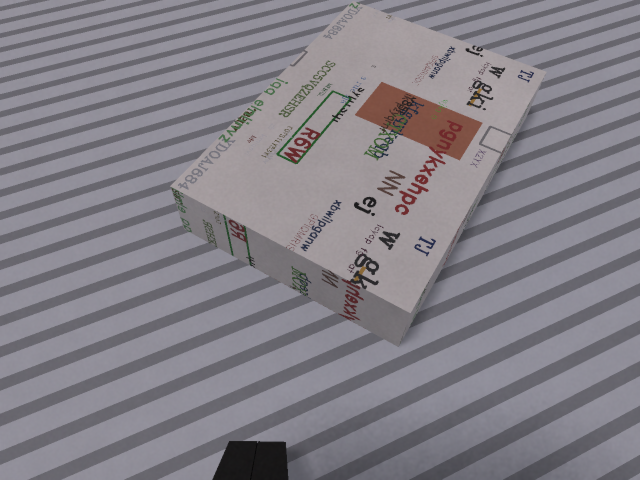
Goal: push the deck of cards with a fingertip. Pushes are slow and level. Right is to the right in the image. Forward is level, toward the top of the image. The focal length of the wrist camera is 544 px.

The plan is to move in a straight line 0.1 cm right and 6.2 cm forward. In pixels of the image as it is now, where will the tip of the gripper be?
(278, 202)

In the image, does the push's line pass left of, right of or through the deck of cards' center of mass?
Left of it

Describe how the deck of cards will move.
It slides, and turns clockwise by about 10° (seen from above).

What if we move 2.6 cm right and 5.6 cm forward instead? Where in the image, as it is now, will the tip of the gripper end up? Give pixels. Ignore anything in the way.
(376, 220)
